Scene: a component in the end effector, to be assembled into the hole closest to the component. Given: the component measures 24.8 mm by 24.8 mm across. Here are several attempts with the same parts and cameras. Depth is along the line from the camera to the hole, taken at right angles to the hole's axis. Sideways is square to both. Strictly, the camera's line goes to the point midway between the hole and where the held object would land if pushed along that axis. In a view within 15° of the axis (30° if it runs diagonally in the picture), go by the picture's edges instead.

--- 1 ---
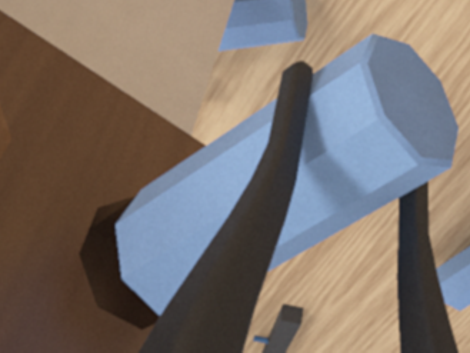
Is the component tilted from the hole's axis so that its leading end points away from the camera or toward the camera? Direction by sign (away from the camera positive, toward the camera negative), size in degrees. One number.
-1
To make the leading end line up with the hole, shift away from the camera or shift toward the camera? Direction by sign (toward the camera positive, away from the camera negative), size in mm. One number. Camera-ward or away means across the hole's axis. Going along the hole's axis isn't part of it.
-2
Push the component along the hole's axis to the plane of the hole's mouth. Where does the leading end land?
(136, 271)

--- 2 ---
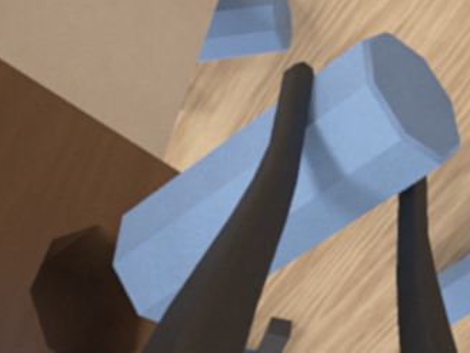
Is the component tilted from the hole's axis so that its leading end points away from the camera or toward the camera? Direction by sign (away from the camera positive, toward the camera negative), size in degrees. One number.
-3
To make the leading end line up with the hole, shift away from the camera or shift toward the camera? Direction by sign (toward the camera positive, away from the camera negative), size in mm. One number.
7
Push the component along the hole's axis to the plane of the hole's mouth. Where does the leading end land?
(128, 288)

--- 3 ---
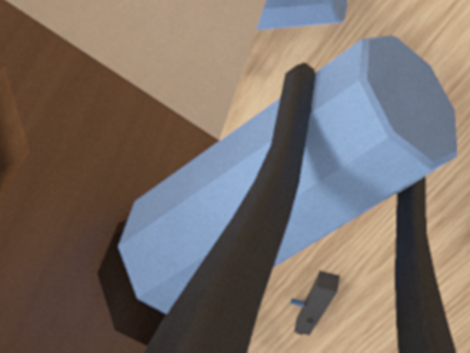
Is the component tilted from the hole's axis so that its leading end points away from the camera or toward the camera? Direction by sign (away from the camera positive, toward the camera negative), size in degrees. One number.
-4
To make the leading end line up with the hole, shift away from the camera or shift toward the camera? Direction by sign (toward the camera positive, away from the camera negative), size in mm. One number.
2
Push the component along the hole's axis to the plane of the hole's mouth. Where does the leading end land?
(163, 259)

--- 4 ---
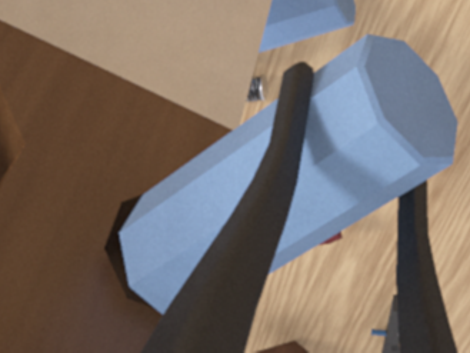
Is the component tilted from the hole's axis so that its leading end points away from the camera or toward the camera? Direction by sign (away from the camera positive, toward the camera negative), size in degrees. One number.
-5
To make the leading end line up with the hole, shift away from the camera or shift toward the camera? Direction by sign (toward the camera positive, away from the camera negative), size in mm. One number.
-2
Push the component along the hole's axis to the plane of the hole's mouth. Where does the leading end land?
(167, 259)

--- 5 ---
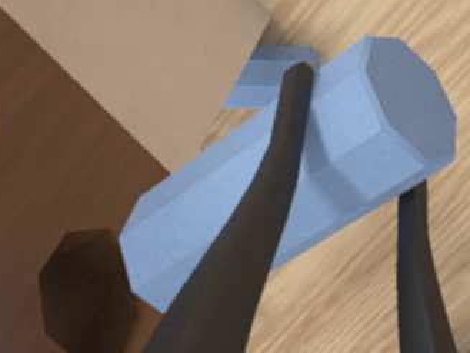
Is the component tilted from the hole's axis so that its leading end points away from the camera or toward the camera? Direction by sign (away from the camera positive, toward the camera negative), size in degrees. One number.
2
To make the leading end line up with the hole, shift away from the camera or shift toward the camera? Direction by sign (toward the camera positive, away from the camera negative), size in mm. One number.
5
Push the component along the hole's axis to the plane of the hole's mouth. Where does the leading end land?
(115, 284)
